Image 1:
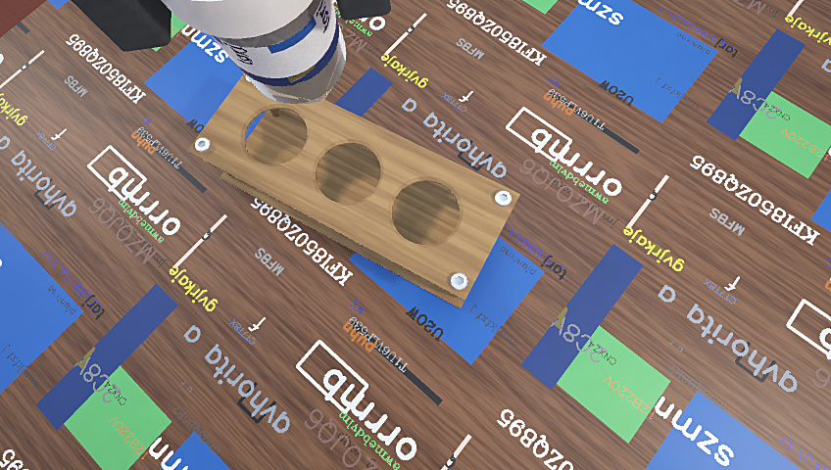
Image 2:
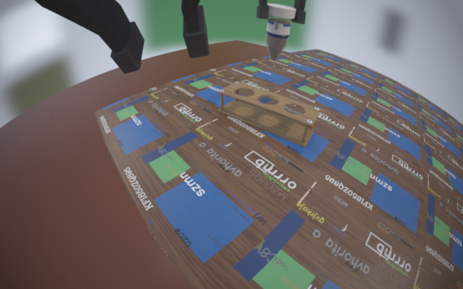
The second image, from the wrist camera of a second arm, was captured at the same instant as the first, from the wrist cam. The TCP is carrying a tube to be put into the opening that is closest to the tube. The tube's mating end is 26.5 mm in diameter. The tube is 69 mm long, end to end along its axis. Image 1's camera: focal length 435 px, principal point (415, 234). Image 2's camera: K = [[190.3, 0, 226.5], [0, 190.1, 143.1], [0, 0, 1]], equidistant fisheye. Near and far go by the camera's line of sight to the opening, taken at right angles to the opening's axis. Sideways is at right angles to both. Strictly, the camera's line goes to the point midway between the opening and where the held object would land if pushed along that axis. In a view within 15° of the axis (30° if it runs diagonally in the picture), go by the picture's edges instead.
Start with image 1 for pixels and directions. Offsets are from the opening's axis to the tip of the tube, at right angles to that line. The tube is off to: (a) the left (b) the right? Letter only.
b
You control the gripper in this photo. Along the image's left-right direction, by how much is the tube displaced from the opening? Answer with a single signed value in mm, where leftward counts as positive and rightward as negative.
-1.4 mm
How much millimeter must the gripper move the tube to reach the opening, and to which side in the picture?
1.4 mm to the left
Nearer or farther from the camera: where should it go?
nearer
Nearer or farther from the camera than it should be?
farther
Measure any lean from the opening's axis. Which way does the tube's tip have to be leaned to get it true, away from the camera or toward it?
Toward
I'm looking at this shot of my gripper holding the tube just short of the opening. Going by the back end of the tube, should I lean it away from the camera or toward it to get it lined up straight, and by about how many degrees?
Away from the camera, 9.9°
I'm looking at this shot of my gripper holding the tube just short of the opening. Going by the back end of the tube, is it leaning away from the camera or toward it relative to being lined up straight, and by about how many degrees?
Toward the camera, 9.9°
